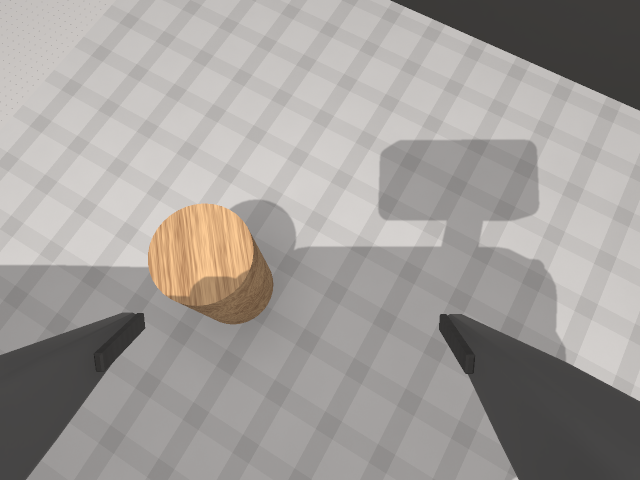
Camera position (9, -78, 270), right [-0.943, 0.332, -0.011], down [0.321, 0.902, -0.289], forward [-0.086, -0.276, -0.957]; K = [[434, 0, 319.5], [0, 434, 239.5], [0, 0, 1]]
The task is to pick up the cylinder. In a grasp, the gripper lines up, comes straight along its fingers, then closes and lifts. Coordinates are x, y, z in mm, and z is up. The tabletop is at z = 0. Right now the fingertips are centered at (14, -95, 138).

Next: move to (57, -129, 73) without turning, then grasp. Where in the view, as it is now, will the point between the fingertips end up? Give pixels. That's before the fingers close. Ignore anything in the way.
(189, 297)

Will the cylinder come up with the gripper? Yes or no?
No

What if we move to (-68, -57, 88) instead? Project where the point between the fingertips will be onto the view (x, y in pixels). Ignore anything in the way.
(524, 356)

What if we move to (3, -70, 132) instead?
(355, 389)
